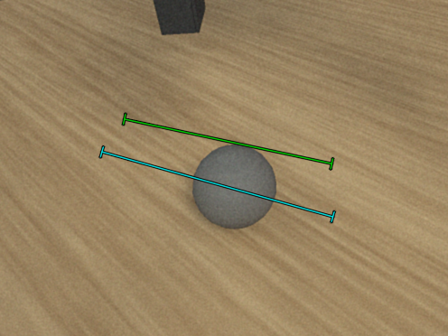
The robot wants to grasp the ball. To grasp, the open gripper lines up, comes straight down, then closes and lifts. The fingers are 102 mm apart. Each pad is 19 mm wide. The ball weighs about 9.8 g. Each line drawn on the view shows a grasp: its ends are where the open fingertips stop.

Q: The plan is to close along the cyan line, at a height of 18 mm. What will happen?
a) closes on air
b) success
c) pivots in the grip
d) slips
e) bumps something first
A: b
